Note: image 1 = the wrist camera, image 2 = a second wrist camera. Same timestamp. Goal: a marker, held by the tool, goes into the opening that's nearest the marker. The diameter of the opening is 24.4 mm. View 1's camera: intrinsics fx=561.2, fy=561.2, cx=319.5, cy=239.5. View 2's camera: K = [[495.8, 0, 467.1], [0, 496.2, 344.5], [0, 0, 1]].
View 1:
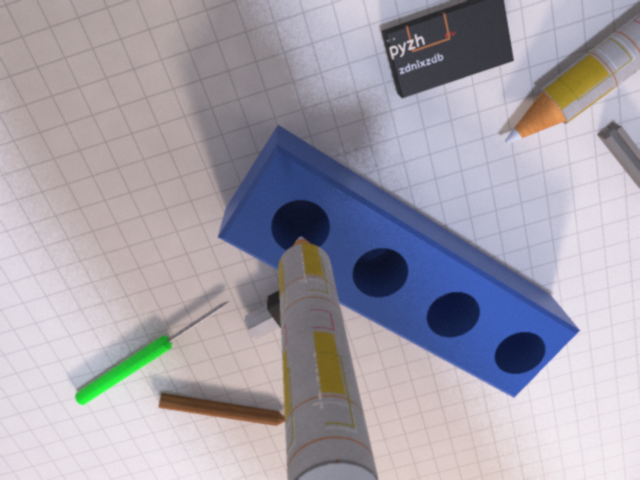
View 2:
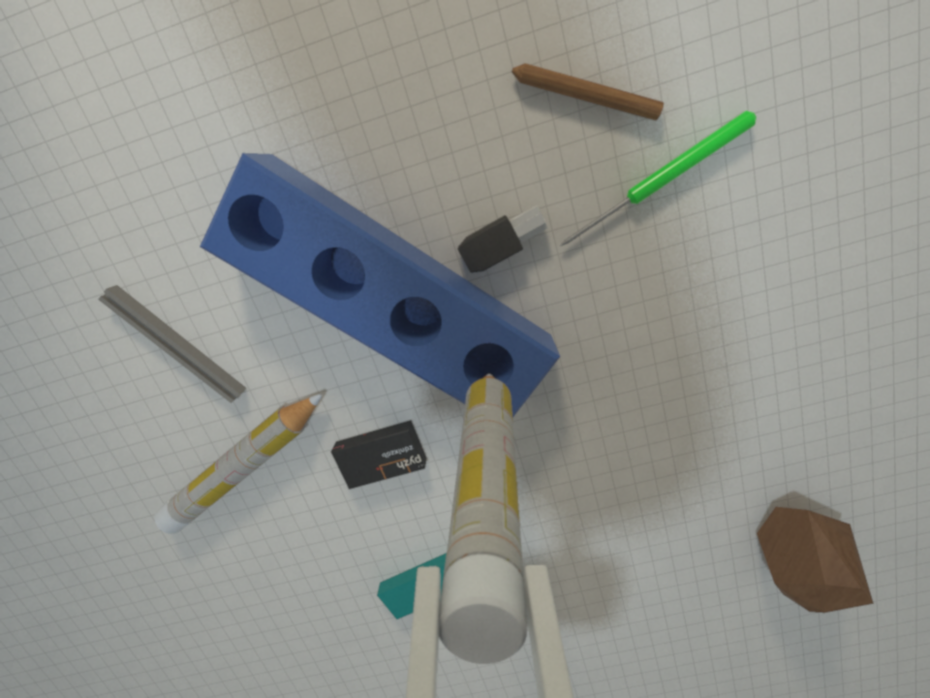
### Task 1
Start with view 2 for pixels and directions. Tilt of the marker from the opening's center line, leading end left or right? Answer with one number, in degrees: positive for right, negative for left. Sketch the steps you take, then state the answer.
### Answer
Leading end at (489, 375)
50 mm back along its center line: (487, 430)
If it were straight, that would be at (492, 431)
The difference has a component of 4.8 px left
At about 2.73 px/mm, that's 4.8 / 2.73 = 1.8 mm
Its tail end leans asin(1.8 / 50) = 2° that way, so its leading end points right
So: 2
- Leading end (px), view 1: (300, 238)
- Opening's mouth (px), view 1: (300, 227)
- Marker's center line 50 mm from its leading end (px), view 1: (309, 306)
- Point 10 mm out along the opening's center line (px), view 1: (301, 237)
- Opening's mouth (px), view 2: (488, 366)
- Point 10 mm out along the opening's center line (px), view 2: (488, 375)
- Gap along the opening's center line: 11.1 mm
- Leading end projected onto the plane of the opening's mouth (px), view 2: (488, 366)
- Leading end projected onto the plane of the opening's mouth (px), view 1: (300, 227)

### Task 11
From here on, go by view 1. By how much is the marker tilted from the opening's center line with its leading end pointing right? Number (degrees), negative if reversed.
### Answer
-2
